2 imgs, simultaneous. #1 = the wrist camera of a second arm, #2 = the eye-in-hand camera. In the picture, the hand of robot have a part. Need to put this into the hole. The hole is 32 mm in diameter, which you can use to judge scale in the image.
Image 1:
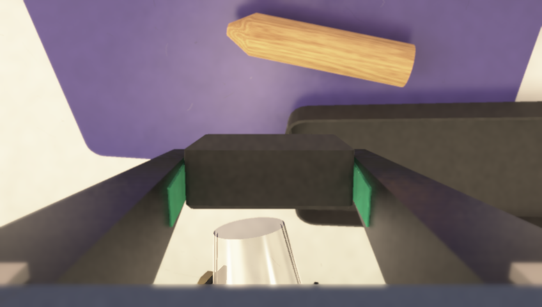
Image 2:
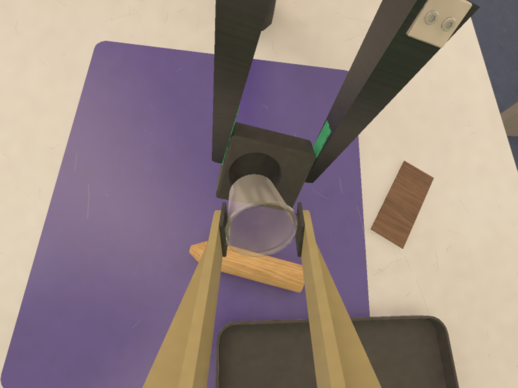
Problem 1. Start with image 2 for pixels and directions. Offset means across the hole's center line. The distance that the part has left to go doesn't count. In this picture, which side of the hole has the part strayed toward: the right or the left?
It has strayed toward the left.

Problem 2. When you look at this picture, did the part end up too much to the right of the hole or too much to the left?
left

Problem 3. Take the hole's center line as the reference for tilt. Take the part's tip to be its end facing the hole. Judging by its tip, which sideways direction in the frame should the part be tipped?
Right

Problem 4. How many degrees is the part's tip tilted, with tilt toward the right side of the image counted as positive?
-7°

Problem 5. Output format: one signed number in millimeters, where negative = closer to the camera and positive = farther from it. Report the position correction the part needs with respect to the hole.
-2.5
